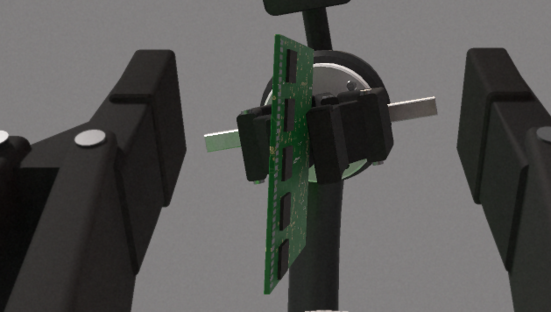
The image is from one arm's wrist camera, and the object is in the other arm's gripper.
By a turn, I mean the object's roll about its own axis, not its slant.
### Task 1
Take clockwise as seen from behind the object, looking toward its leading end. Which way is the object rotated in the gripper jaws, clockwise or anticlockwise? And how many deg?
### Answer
11.9° anticlockwise
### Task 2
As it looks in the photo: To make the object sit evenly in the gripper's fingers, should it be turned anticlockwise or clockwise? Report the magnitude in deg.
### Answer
11.9° anticlockwise
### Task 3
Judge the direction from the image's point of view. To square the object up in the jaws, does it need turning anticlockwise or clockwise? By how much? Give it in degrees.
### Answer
11.9° anticlockwise
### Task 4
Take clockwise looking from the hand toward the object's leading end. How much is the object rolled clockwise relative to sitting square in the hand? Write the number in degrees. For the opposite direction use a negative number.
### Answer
-11.9
